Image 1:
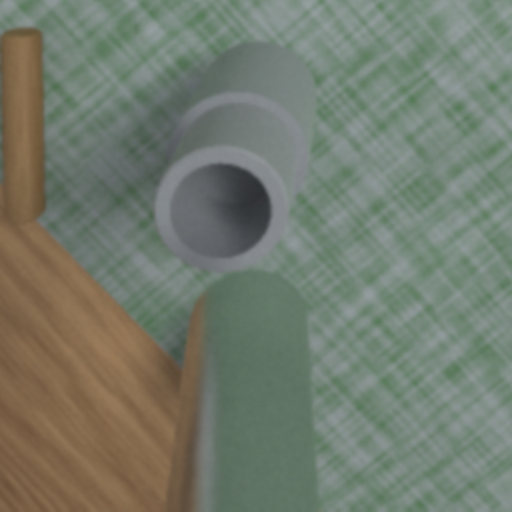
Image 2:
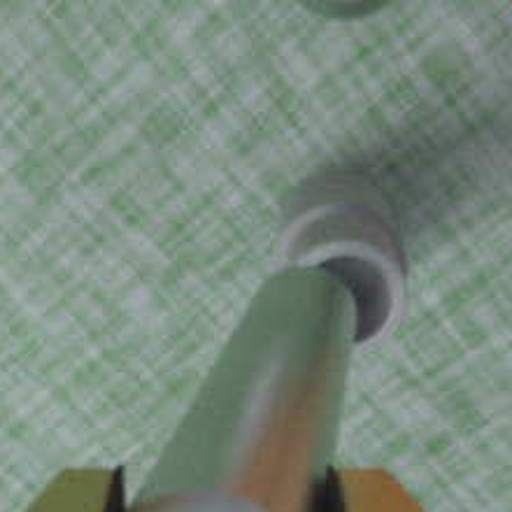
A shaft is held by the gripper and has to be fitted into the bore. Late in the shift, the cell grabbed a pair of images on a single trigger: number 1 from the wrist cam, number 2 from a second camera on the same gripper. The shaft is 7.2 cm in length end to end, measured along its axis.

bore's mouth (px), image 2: (344, 301)
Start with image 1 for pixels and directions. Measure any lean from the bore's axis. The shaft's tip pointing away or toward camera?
toward
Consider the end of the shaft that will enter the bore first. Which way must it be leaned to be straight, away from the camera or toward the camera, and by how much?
Away from the camera, 2°
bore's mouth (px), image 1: (220, 211)
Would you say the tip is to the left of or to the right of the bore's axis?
right
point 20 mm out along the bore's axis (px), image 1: (195, 288)
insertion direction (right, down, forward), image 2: [0.06, -0.44, 0.90]
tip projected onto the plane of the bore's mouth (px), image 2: (301, 275)
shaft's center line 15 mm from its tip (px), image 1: (245, 412)
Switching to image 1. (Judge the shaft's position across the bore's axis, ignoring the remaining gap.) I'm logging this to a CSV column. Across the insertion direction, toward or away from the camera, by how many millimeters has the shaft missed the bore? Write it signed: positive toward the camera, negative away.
-2.5
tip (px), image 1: (248, 322)
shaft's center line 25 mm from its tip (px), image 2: (282, 373)
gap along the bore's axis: 20.8 mm
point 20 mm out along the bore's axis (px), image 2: (350, 344)
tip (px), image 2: (303, 317)
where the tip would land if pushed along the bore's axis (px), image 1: (266, 236)
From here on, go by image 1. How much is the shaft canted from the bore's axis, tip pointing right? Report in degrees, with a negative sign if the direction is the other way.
-7
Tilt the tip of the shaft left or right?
Right
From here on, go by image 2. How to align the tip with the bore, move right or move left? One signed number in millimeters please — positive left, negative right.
-6.6
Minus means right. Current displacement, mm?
6.6 mm
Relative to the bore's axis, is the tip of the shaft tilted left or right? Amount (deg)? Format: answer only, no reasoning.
6° right
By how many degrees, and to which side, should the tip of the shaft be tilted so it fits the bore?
6° to the left
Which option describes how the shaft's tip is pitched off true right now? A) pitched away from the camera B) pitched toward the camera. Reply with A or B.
A
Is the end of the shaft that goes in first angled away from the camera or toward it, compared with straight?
away
